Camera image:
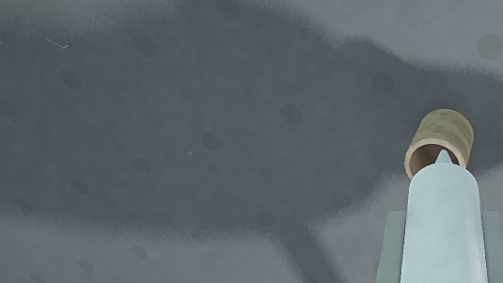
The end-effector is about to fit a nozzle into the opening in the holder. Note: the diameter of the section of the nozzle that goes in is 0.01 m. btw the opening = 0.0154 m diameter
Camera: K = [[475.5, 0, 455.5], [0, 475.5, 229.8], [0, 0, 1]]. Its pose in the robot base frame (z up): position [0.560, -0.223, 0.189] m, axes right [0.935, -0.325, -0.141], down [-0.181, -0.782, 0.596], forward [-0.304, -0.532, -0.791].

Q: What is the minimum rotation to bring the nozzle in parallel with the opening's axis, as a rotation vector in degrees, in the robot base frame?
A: [-6, -8, 0]

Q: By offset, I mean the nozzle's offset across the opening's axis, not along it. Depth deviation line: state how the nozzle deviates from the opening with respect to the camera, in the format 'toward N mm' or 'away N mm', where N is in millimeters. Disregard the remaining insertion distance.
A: toward 7.0 mm

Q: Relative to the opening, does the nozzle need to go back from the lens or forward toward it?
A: Back from the lens, 7.0 mm.

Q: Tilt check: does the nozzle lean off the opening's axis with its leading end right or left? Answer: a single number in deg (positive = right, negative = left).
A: -10

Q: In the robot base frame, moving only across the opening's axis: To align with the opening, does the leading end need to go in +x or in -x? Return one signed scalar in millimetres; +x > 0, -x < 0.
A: -5.2

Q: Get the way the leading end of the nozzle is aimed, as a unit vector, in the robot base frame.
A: [-0.14, 0.10, -0.99]
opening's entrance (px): (434, 167)
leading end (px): (443, 152)
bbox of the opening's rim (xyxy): [409, 143, 460, 189]
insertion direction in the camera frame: [0.14, -0.60, 0.79]
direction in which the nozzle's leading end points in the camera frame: [-0.02, -0.64, 0.77]
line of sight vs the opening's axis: 31°
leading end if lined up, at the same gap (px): (432, 171)
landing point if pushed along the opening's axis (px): (445, 148)
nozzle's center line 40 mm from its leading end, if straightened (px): (413, 239)
